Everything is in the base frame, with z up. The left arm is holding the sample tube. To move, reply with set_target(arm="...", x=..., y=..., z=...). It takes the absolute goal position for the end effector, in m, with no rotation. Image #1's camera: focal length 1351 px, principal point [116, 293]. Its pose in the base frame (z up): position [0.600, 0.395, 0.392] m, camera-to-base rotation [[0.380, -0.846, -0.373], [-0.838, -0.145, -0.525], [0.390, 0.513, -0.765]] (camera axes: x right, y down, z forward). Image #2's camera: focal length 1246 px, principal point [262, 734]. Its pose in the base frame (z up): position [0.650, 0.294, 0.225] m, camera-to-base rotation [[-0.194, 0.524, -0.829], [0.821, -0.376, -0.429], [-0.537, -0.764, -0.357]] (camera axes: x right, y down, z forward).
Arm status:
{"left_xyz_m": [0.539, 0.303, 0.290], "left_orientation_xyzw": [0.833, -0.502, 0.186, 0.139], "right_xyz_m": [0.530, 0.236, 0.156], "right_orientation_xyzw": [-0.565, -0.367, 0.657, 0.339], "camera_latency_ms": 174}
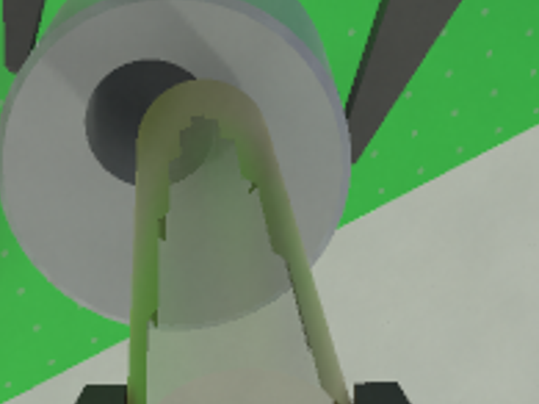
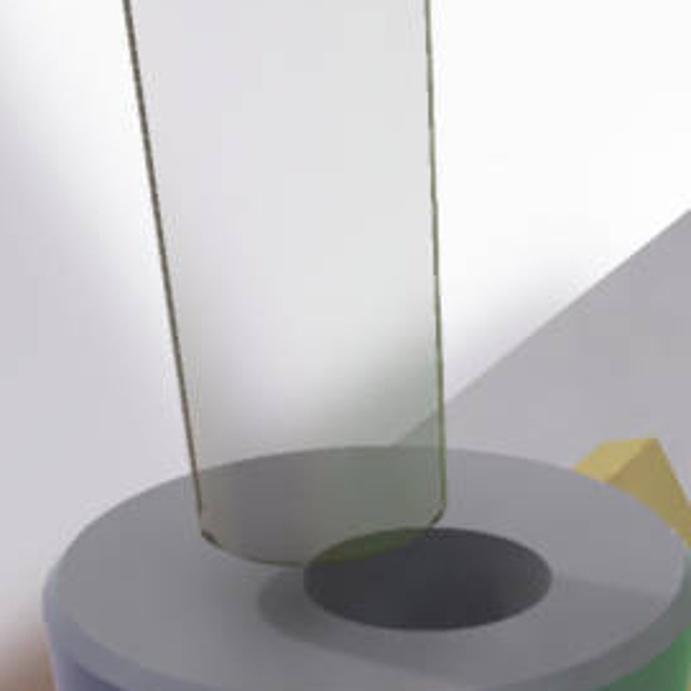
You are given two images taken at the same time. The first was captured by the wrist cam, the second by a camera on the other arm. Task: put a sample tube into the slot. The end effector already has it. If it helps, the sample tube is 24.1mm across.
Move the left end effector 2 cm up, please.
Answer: set_target(arm="left", x=0.539, y=0.303, z=0.310)
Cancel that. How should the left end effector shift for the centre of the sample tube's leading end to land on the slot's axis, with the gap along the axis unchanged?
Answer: set_target(arm="left", x=0.536, y=0.312, z=0.285)
